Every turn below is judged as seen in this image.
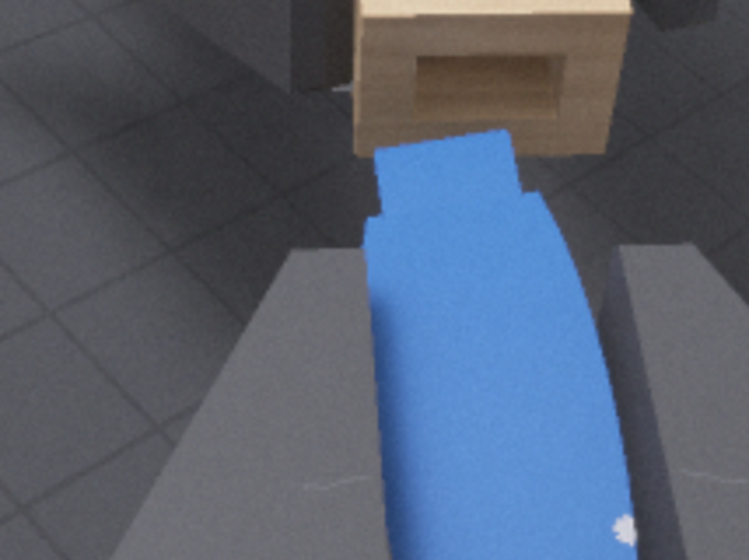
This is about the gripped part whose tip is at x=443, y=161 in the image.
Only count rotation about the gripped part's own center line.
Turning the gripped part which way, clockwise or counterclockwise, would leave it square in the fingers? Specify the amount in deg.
8 deg clockwise
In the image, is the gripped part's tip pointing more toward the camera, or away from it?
away
